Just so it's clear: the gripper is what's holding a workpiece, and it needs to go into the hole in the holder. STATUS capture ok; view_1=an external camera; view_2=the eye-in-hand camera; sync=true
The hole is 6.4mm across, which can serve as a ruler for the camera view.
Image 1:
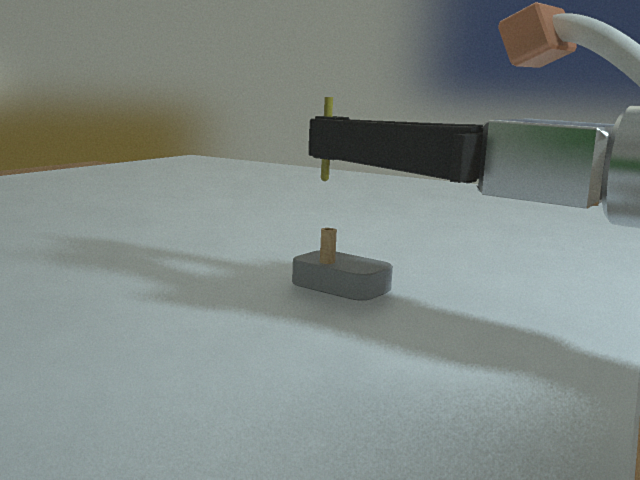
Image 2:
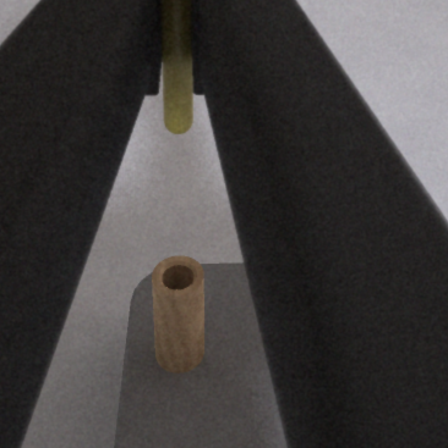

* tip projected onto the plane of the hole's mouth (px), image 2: (181, 253)
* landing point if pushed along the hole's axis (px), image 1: (322, 227)
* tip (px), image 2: (178, 131)
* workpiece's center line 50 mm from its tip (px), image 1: (328, 102)
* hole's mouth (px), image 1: (329, 229)
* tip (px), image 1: (324, 181)
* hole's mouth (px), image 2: (177, 275)
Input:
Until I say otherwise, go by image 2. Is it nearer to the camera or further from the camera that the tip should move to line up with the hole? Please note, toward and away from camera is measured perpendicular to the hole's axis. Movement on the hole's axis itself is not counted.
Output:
nearer
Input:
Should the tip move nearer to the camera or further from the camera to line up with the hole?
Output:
nearer
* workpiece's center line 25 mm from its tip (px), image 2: (176, 13)
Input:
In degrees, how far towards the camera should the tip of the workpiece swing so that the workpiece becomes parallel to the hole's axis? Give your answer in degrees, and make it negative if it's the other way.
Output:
0.0
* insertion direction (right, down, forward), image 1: [-0.05, 0.98, 0.22]
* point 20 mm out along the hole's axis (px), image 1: (330, 199)
